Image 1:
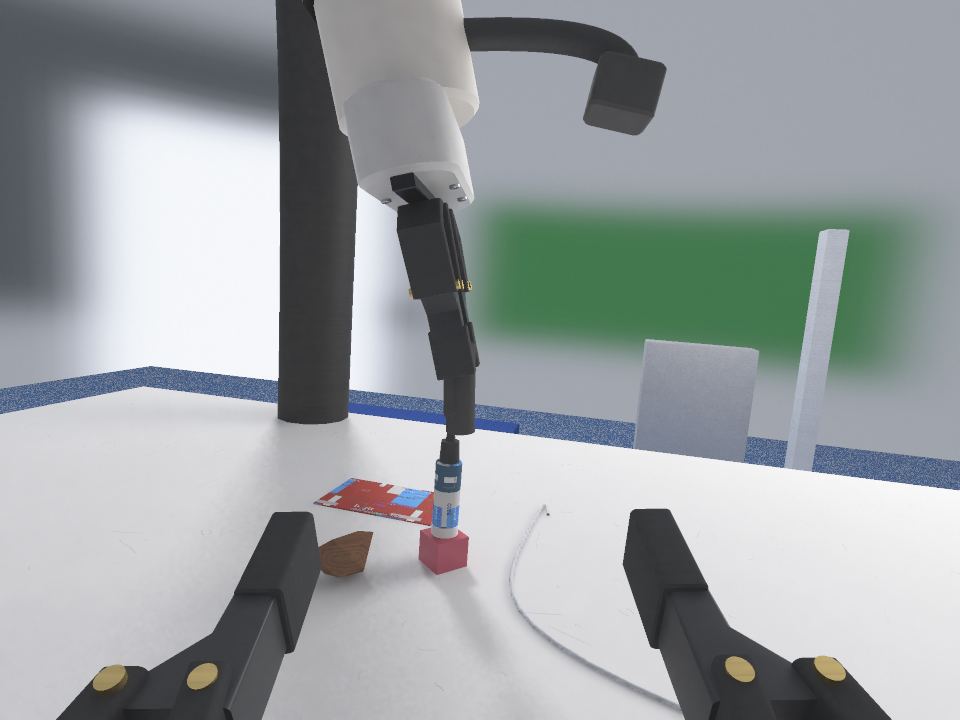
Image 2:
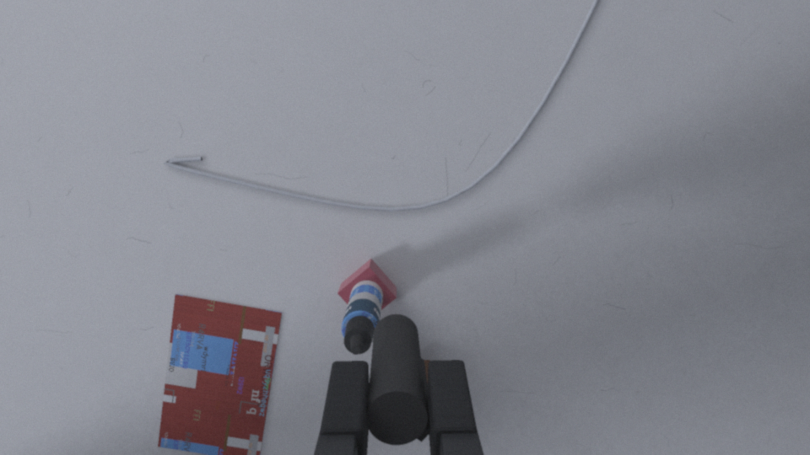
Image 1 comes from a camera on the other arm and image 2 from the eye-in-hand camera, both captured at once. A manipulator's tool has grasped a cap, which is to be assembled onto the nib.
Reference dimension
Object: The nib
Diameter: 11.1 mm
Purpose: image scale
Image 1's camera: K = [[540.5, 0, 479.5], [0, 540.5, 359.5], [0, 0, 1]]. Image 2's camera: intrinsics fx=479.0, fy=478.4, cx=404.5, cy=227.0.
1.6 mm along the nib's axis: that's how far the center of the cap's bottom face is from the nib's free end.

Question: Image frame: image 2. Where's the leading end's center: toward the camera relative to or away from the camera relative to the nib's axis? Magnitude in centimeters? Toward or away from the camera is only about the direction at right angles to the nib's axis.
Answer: toward, 0.8 cm
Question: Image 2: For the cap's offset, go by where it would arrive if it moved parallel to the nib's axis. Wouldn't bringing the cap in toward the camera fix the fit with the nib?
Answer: No
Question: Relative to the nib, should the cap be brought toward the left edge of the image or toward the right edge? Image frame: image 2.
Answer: It should be brought toward the left edge.
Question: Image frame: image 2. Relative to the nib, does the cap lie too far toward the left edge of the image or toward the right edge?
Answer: It lies too far toward the right edge.
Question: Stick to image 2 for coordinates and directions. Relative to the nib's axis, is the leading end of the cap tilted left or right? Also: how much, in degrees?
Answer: left, 1°
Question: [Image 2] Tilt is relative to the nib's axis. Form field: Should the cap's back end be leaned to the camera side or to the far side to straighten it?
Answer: The back end should be leaned 4° to the camera side.
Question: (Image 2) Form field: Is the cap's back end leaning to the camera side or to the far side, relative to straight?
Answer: The back end leans 4° to the far side.
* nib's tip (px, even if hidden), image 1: (451, 427)
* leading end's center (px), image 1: (460, 431)
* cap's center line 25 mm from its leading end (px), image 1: (460, 384)
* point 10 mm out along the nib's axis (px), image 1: (452, 409)
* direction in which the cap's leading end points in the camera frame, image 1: [-0.01, 0.99, 0.13]
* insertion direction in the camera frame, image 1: [-0.07, 0.99, 0.13]
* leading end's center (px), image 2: (396, 334)
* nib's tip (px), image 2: (355, 350)
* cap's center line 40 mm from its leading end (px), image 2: (396, 403)
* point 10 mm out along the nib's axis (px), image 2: (353, 363)
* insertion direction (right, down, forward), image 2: [-0.02, -0.17, 0.99]
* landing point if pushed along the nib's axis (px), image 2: (396, 332)
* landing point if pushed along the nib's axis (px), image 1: (460, 434)
